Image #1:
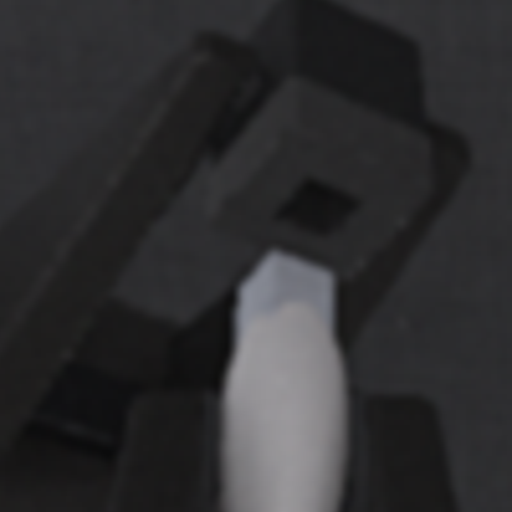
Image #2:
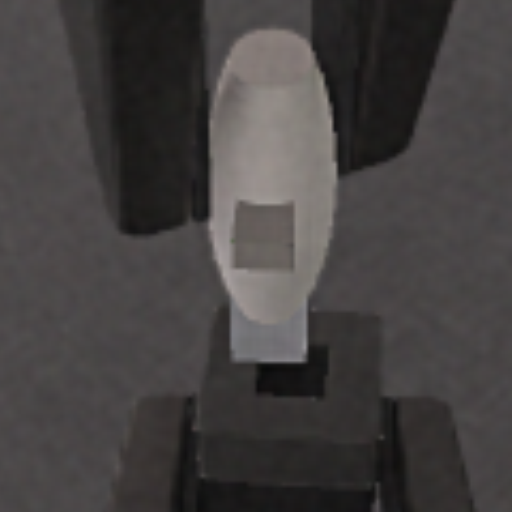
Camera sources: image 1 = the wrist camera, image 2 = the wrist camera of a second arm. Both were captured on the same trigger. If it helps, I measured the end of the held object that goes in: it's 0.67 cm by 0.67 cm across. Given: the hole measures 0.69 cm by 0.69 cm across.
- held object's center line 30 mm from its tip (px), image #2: (271, 72)
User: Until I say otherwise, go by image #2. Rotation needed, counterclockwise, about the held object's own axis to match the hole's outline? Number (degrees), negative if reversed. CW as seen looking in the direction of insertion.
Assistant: -1
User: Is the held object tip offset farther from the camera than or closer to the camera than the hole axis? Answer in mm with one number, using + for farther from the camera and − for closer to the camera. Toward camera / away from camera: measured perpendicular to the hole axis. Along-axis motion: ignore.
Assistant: -3.2
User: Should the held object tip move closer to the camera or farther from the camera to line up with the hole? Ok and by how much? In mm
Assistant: farther, 3.2 mm
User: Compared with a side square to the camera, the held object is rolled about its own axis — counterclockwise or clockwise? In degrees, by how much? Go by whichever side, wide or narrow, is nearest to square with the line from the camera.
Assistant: clockwise, 4°
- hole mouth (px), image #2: (292, 369)
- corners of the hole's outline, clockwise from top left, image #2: (261, 342), (329, 346), (326, 396), (255, 392)
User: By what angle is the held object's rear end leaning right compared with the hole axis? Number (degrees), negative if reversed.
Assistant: 0
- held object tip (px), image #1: (285, 280)
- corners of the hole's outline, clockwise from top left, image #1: (308, 177), (365, 202), (329, 240), (273, 217)
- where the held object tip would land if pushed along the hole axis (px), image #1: (286, 221)
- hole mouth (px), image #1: (319, 209)
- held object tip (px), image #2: (270, 337)
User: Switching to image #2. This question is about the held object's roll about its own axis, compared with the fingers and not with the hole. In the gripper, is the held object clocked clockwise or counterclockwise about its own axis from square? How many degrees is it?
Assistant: clockwise, 30°
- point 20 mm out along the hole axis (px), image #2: (295, 220)
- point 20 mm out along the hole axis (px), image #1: (320, 361)
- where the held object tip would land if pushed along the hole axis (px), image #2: (270, 393)
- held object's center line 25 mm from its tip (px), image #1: (282, 487)
